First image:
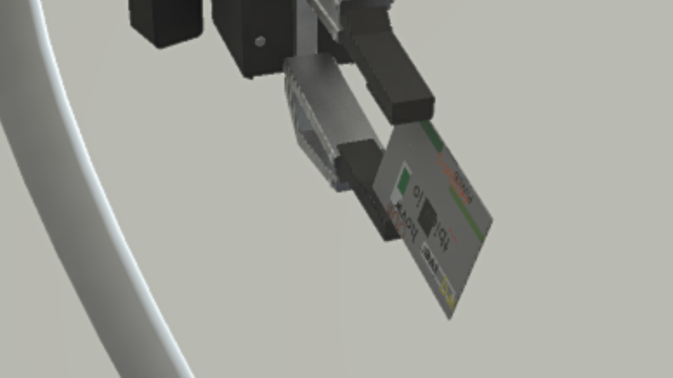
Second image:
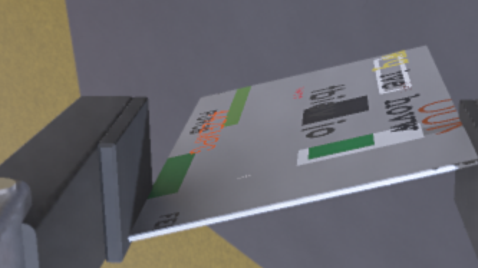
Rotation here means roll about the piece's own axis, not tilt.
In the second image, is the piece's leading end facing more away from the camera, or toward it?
Away
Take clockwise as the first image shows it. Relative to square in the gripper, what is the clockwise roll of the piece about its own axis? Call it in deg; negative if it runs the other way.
14
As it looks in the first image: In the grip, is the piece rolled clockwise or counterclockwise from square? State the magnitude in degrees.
Clockwise, 14°
